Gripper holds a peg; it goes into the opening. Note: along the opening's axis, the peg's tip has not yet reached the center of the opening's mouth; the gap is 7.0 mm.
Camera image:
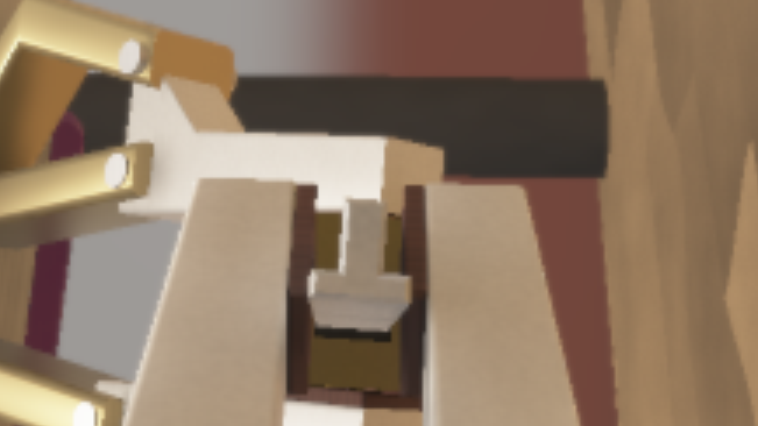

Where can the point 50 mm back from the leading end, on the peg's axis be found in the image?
[361, 253]

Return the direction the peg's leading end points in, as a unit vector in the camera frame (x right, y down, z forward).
[-0.04, 0.28, 0.96]

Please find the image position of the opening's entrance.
[355, 300]

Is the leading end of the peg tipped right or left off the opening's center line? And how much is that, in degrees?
0°

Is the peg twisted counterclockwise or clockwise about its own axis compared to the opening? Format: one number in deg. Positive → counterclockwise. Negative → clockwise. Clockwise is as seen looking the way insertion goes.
0

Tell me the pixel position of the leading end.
[354, 292]

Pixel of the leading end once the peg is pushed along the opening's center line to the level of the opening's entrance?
[354, 296]

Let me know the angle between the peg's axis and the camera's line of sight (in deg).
3°
